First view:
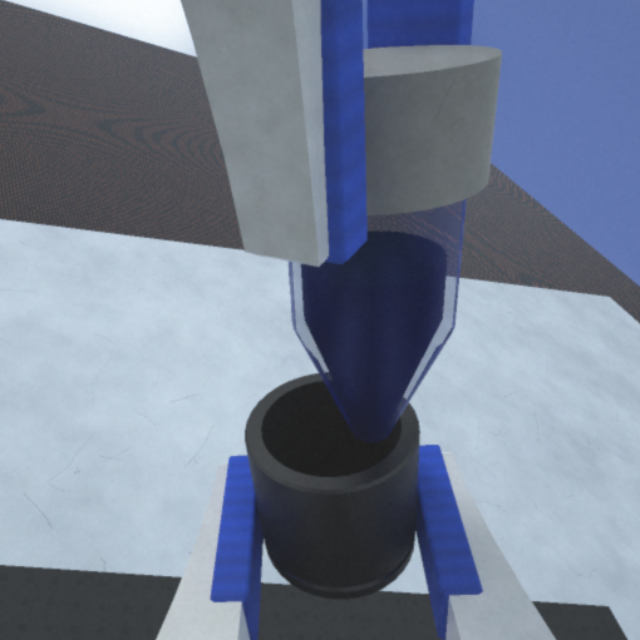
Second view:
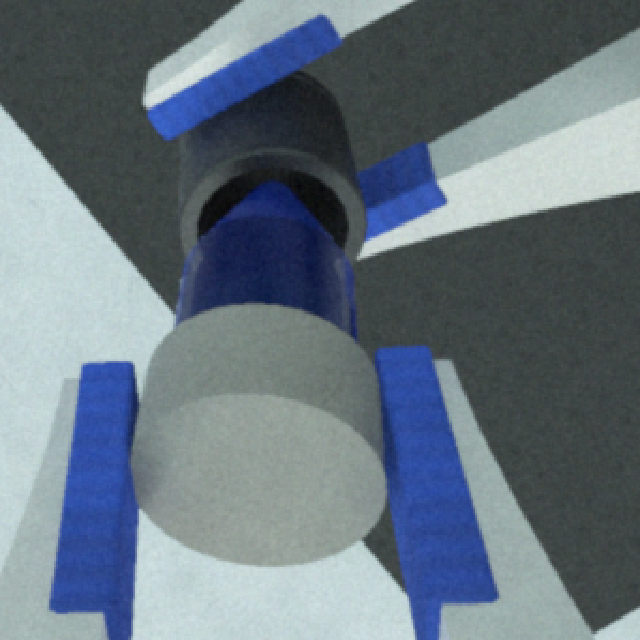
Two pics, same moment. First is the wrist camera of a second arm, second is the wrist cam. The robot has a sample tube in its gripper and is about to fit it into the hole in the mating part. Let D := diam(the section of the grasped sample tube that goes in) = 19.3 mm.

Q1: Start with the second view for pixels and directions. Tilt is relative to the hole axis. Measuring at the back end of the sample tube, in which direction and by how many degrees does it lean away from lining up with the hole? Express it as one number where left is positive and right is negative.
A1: +6°
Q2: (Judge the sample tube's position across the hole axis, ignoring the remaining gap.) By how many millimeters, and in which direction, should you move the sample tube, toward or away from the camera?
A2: 6 mm away from the camera
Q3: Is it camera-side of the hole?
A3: Yes.
